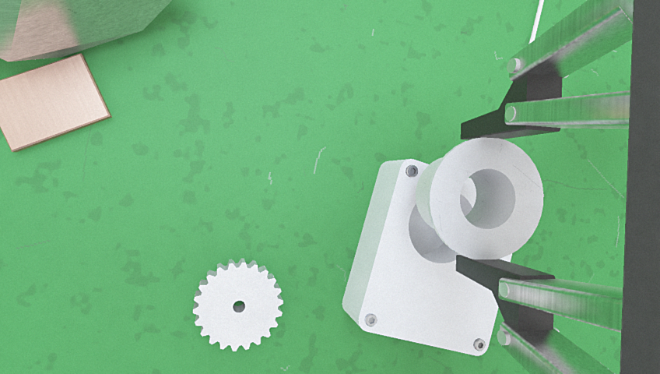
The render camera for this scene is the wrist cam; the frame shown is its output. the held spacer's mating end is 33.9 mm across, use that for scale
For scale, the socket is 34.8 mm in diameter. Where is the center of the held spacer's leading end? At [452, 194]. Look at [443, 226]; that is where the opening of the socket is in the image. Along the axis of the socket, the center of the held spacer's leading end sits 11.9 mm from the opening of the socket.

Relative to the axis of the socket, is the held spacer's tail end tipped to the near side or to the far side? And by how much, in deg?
4 degrees to the near side

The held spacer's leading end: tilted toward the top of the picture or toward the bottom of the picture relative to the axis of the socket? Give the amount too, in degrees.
1 degree up

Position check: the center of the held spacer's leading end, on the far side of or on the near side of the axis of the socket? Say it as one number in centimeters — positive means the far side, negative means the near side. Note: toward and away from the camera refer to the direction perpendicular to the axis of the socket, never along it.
-0.45

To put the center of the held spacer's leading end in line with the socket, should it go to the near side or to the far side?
Far side

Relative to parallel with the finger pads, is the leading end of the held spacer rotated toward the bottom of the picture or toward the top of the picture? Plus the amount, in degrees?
1 degree up

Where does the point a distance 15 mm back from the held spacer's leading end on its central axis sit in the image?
[469, 196]

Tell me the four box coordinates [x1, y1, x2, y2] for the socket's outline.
[408, 188, 476, 263]

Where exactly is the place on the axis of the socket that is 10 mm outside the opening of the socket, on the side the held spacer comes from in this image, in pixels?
[454, 228]

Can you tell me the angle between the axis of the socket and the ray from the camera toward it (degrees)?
30

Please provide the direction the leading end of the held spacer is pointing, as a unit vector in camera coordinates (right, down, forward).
[-0.17, -0.02, 0.99]

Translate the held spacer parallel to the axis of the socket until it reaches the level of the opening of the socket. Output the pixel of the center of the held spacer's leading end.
[438, 193]
